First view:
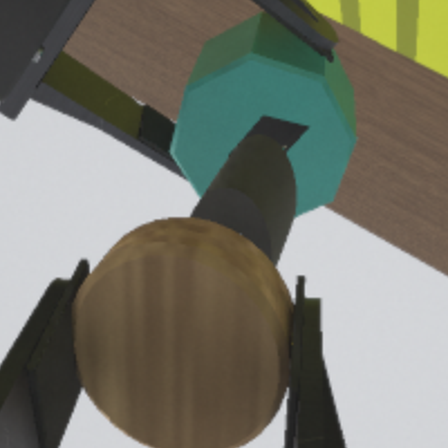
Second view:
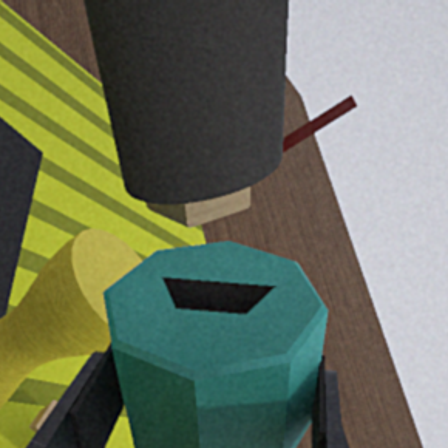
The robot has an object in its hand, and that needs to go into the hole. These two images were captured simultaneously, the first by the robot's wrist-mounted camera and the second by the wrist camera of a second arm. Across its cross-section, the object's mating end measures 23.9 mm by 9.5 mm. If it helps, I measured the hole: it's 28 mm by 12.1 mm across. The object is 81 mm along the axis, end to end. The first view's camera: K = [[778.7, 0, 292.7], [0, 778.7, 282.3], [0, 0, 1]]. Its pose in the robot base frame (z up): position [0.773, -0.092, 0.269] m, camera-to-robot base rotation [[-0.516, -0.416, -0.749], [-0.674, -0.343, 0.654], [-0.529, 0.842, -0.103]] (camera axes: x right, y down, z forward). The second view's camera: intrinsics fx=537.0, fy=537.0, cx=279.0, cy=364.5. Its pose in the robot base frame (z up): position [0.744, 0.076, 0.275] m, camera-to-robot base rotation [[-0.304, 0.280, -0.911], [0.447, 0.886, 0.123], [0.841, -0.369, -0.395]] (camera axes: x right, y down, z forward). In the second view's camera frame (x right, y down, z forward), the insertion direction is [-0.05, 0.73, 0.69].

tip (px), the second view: (209, 206)
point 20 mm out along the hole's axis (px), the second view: (212, 218)
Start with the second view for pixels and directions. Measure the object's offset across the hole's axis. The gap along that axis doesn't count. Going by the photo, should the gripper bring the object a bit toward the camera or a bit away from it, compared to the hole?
A bit toward the camera, 2.3 mm.
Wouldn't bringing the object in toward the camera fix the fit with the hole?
Yes
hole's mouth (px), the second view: (215, 296)
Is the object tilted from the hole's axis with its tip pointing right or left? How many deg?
2° right
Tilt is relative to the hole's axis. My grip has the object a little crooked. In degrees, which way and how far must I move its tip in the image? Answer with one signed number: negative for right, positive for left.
2°
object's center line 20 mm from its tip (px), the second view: (201, 112)
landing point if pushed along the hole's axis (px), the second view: (212, 290)
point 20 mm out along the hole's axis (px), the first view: (256, 180)
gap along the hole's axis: 21.5 mm
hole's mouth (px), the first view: (262, 148)
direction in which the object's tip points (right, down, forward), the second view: [-0.04, 0.62, 0.79]
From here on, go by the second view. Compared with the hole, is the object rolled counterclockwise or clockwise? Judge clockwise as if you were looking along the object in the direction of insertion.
counterclockwise
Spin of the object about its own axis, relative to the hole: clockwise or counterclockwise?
counterclockwise
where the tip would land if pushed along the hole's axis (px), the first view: (270, 151)
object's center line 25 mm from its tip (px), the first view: (244, 225)
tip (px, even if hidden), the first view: (264, 186)
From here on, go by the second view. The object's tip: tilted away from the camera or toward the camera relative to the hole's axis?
away
